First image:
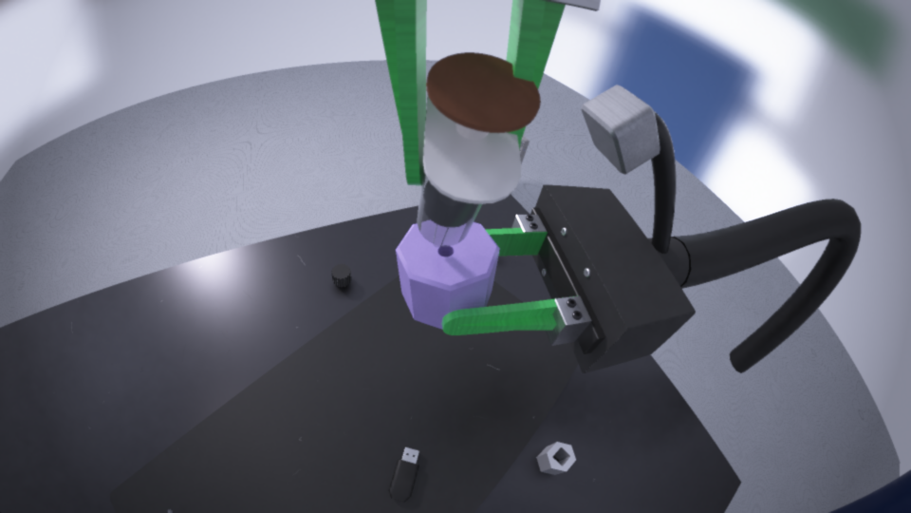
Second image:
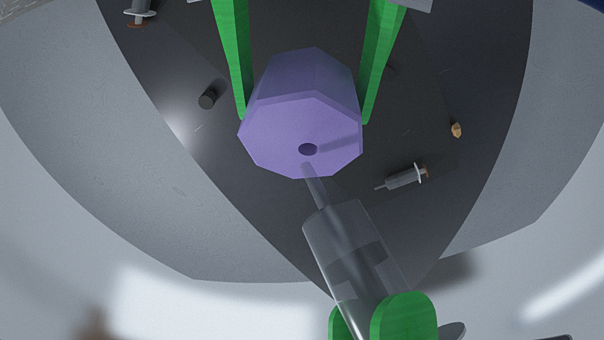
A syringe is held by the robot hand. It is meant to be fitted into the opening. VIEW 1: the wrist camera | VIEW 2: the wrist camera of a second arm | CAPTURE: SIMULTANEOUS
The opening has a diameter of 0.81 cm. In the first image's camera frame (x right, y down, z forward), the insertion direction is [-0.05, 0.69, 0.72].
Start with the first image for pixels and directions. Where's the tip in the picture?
(437, 243)

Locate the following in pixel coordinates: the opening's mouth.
(445, 251)

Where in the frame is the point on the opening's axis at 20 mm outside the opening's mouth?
(446, 220)

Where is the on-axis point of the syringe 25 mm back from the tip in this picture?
(444, 220)

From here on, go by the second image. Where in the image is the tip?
(305, 165)

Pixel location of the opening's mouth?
(308, 149)

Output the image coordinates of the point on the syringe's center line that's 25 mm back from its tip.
(332, 217)

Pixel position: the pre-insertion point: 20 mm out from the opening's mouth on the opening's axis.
(306, 193)

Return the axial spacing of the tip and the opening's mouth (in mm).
5.1

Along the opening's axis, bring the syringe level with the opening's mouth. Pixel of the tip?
(305, 155)

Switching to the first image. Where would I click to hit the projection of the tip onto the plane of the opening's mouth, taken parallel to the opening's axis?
(437, 250)

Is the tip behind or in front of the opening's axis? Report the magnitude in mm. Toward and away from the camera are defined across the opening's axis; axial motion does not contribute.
0.3 mm behind

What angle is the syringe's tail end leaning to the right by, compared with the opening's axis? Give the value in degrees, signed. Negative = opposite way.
+6.7

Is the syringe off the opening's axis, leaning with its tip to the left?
yes

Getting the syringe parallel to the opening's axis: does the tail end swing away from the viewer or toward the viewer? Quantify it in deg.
23.6° away

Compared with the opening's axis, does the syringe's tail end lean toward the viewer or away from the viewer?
toward

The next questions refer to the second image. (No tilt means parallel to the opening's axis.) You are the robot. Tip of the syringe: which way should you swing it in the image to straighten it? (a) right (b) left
a

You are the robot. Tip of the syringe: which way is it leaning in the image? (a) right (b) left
b

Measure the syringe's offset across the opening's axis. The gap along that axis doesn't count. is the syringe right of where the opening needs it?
no

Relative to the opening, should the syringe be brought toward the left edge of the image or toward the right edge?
It should be brought toward the right edge.
